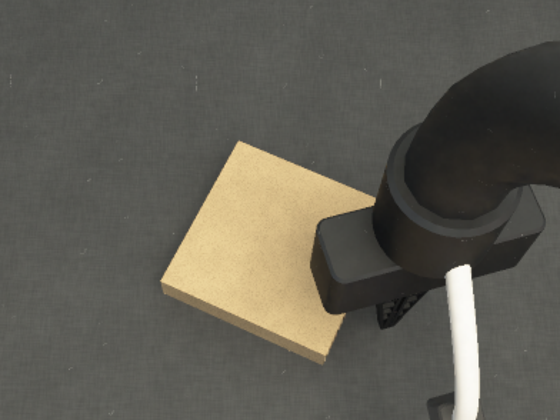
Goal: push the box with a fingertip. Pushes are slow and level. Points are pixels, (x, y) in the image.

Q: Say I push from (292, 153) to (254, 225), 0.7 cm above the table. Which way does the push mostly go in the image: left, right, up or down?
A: down

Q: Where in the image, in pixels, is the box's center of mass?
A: (279, 249)

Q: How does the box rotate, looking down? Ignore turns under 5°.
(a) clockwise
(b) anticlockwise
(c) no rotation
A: b
